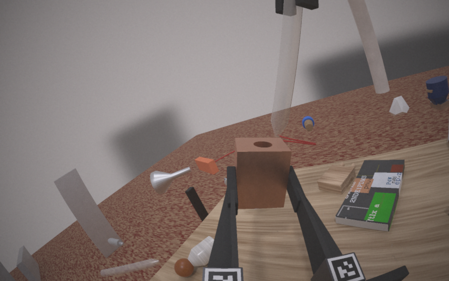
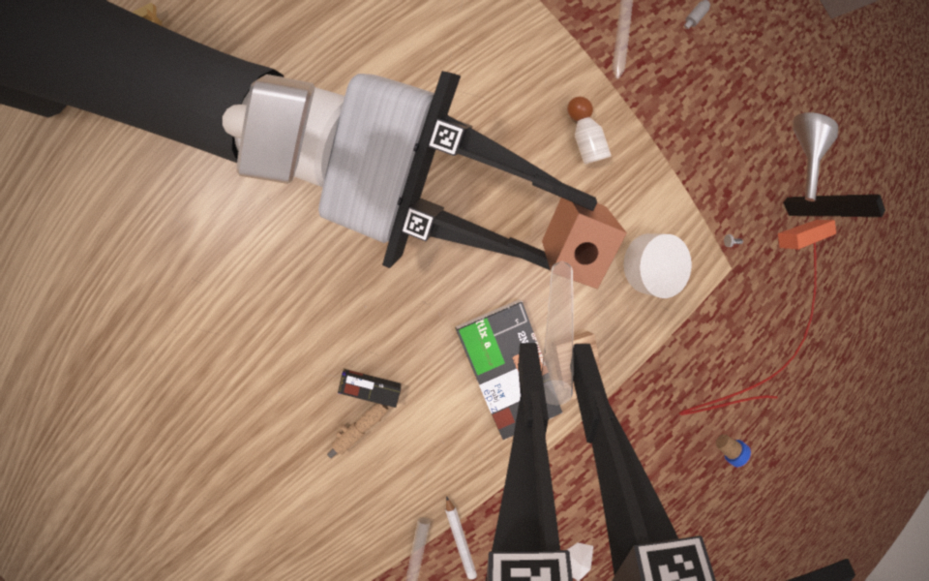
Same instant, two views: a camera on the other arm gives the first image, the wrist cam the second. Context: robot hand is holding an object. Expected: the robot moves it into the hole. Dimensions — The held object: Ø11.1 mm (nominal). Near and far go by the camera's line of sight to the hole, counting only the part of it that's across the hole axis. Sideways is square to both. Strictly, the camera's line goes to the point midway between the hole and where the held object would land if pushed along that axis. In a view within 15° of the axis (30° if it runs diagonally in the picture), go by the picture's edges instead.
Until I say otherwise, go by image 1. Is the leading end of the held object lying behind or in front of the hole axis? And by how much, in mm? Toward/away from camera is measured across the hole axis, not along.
12.0 mm in front
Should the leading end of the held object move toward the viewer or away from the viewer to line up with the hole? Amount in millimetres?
12.0 mm away
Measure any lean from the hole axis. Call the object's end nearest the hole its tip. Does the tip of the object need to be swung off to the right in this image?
Yes.
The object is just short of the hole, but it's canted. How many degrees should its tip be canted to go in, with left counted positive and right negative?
-5.1°
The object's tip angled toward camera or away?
away
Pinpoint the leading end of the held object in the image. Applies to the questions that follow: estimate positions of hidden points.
(276, 136)
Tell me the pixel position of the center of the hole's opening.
(262, 144)
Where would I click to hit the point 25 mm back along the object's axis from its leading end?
(282, 99)
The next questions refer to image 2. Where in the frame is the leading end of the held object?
(562, 263)
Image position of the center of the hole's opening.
(586, 253)
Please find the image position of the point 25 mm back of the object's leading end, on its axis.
(561, 285)
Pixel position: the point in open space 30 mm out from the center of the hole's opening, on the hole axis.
(598, 278)
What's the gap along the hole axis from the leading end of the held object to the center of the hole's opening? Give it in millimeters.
10.3 mm
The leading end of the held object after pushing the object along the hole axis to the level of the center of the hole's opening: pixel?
(559, 255)
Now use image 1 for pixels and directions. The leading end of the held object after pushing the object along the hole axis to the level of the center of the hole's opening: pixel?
(275, 151)
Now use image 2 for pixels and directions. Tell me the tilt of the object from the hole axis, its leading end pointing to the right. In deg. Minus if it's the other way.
8.5
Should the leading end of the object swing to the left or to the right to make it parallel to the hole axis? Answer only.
Left
